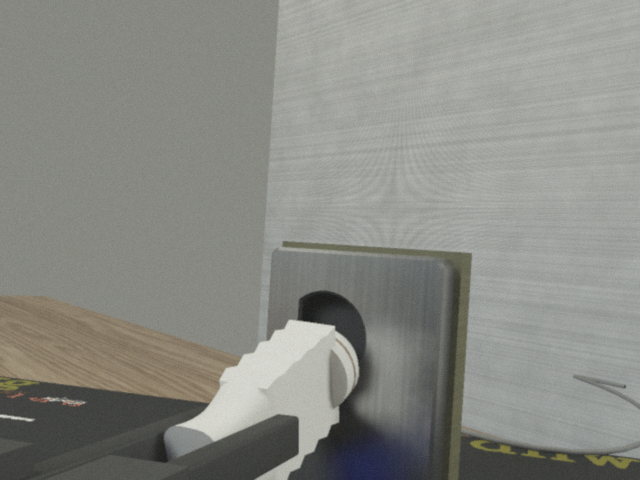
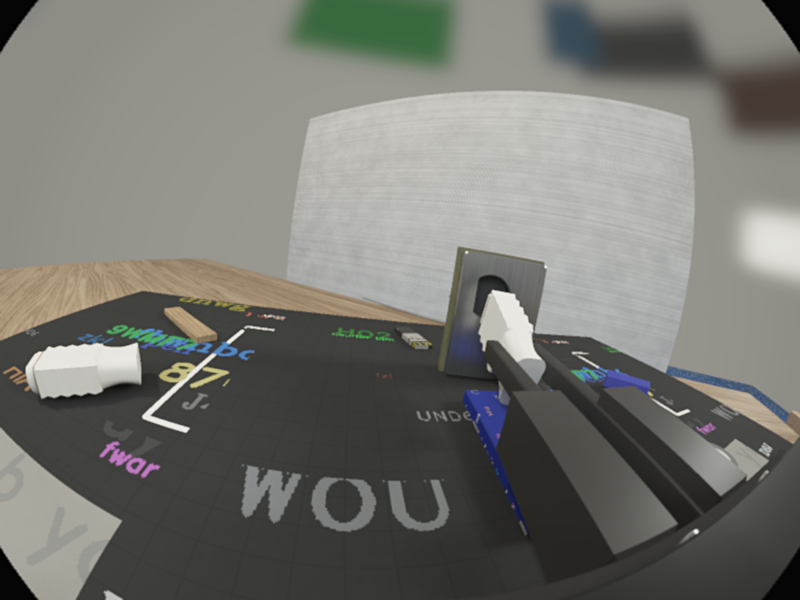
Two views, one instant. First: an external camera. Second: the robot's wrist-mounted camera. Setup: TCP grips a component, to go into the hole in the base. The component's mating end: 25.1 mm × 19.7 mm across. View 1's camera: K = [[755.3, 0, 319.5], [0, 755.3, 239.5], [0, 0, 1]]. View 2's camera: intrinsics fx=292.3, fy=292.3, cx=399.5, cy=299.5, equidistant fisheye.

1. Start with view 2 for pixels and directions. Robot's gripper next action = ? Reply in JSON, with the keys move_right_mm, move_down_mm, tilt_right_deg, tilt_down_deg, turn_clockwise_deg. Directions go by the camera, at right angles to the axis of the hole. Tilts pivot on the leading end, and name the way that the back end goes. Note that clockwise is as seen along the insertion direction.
{"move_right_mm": -2.4, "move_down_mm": -6.7, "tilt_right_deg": 1, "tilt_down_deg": -18, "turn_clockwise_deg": -2}
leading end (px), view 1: (326, 359)
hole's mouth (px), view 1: (323, 337)
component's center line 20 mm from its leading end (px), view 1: (297, 387)
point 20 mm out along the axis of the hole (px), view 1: (293, 343)
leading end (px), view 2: (493, 308)
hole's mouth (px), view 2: (489, 297)
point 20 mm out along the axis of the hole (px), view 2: (497, 302)
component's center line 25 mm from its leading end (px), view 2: (501, 328)
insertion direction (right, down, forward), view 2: [0.06, -0.17, 0.98]
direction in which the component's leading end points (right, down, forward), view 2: [0.08, -0.46, 0.88]
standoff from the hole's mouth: 3.4 mm
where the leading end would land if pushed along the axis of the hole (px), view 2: (492, 307)
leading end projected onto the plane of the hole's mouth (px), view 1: (331, 358)
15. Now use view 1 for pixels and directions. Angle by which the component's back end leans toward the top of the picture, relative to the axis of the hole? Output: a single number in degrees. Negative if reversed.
-17
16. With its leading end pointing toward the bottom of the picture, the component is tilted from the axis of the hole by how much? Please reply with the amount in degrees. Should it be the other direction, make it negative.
-17
